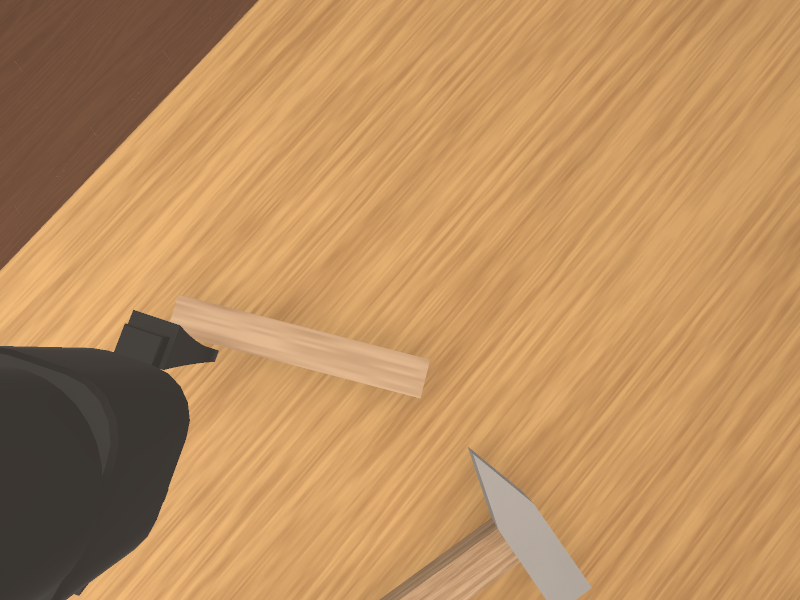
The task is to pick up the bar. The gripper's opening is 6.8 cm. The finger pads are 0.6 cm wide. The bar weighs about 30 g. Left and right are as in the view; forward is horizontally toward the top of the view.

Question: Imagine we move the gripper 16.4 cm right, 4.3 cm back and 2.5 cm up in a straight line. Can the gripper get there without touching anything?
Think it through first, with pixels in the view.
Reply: Path of the gripper's tip: [187, 422] to [516, 525]
Height above the table: 2.1 cm to 4.6 cm
Nothing is in the way.
Answer: Yes
